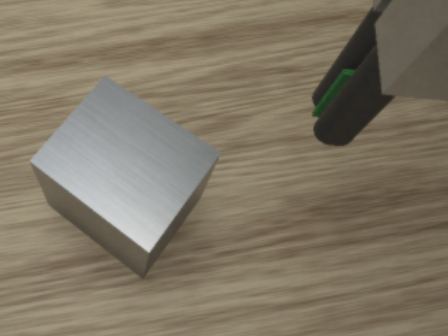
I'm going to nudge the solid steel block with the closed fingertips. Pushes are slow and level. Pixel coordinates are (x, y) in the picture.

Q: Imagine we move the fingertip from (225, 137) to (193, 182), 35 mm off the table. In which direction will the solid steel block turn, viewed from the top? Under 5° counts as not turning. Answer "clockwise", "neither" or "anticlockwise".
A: clockwise
